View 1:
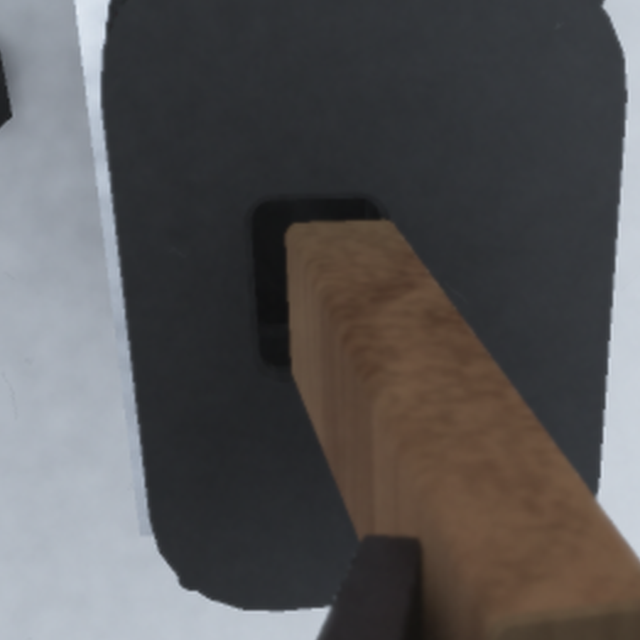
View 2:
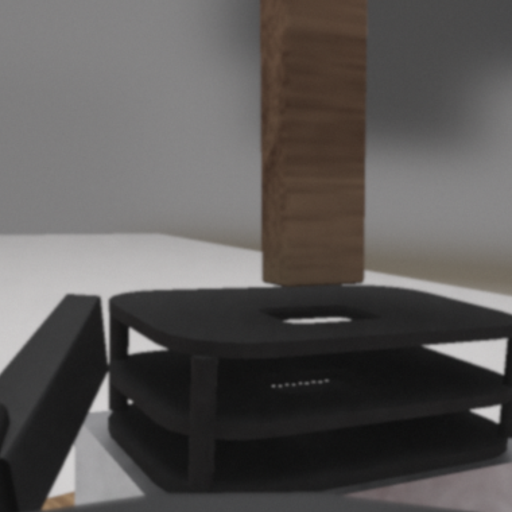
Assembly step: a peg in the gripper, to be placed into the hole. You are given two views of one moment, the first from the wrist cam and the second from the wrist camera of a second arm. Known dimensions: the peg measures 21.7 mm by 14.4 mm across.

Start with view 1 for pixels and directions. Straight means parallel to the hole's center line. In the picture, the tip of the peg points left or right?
left

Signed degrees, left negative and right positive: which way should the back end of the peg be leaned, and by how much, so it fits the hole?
-4°

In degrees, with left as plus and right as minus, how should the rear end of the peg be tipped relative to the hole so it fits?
+4°

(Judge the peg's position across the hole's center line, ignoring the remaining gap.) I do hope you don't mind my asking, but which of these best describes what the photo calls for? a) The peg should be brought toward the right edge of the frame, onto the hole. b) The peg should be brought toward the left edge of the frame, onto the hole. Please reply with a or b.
b
